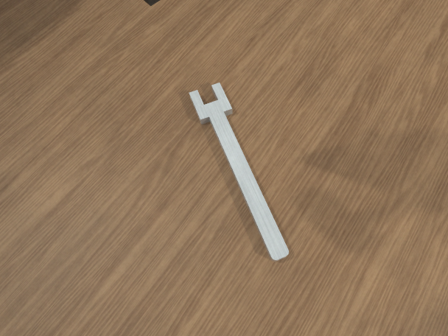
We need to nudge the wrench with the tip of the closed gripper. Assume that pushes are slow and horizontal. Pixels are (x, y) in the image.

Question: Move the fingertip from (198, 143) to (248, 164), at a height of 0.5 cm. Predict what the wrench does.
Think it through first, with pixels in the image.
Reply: In the image, it goes mostly right.
The center of mass is at (234, 156).
The push's line passes through the center of mass.
Pushing right, through the center of mass, slides it with almost no turn.
Answer: It slides along with almost no turn.
